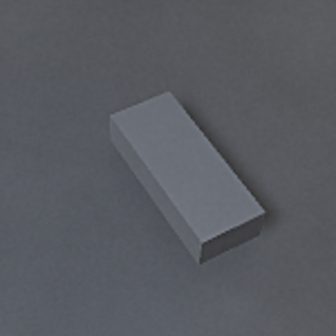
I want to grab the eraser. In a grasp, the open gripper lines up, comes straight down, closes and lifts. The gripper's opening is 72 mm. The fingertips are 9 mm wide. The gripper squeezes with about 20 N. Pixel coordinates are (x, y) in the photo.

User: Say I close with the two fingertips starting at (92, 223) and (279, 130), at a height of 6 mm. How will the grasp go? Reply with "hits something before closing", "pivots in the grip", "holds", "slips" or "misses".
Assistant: holds
